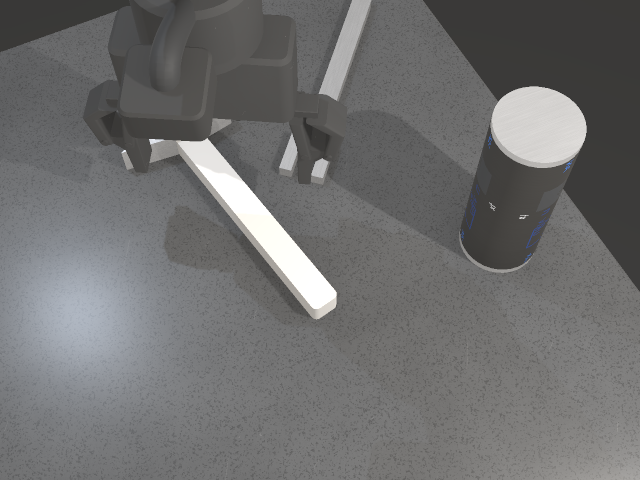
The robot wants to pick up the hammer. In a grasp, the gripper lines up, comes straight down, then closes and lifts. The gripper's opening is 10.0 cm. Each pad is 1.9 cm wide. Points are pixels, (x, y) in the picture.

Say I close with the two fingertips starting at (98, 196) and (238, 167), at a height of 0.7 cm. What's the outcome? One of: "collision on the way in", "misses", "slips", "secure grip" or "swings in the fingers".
secure grip
